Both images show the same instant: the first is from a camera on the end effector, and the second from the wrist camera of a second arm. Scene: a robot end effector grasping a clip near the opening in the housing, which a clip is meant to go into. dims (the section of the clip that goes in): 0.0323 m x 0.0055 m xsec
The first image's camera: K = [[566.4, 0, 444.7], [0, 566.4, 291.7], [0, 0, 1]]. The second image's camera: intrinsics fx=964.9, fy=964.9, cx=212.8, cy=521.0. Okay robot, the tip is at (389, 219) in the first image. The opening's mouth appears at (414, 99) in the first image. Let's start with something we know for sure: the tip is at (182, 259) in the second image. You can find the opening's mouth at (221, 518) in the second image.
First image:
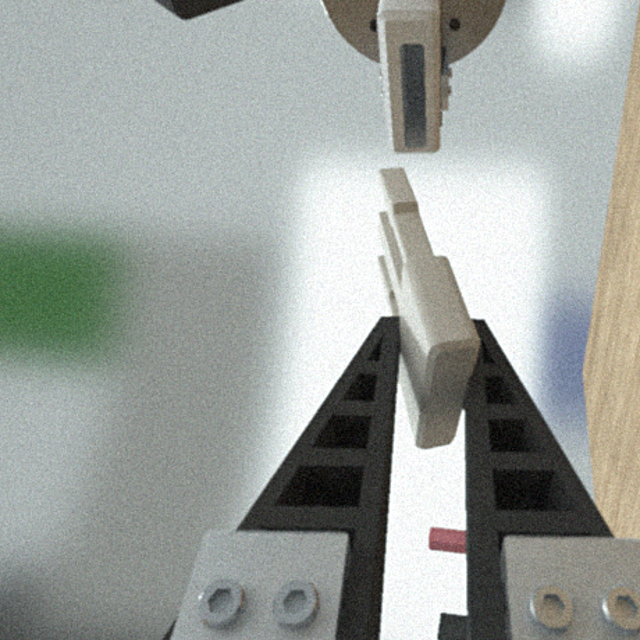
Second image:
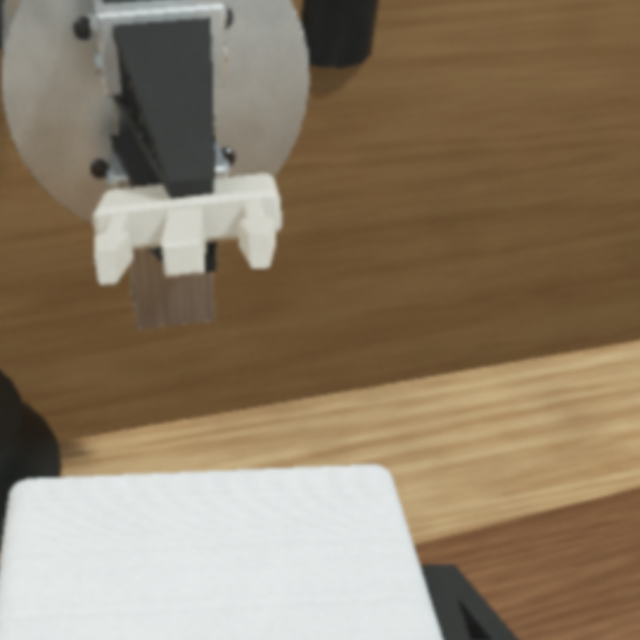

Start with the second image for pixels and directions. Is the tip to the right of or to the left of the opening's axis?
Left
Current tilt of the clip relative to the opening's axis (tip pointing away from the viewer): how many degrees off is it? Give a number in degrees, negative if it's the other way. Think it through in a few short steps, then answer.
Tip at (182, 259)
30 mm back along its center line: (187, 221)
If it were straight, that would be at (176, 184)
The difference has a component of 35.5 px away from the viewer
At about 4.98 px/mm, that's 35.5 / 4.98 = 7.1 mm
Its back end leans asin(7.1 / 30) = 14° that way, so its tip points toward the viewer
Answer: -14
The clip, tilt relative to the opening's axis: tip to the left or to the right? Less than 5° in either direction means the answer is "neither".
neither
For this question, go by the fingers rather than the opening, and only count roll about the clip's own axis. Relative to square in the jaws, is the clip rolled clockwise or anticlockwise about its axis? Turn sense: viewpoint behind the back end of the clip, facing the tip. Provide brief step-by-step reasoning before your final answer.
Across its tip, its midline runs from (96, 268) to (269, 250)
Square in the fingers, that would run from (96, 261) to (269, 256)
So it's rolled about 4° clockwise
Answer: Clockwise
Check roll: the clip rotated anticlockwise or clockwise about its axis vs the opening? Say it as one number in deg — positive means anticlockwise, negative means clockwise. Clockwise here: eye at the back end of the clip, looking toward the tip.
-5
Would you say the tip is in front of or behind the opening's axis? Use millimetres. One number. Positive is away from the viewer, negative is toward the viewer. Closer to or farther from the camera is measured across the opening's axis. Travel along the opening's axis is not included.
-5.2
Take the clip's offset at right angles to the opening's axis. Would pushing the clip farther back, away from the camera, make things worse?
No
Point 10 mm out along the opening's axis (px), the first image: (413, 116)
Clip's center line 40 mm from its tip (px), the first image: (432, 363)
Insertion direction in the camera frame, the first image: [-0.03, -0.73, 0.68]
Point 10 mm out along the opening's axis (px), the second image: (215, 468)
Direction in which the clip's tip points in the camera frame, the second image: [0.00, 0.48, -0.87]
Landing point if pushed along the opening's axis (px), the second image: (202, 489)
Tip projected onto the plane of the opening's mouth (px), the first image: (397, 92)
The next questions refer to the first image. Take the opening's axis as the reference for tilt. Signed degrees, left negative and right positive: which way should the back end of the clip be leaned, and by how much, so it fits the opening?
-14°
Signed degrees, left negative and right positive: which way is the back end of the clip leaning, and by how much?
+14°
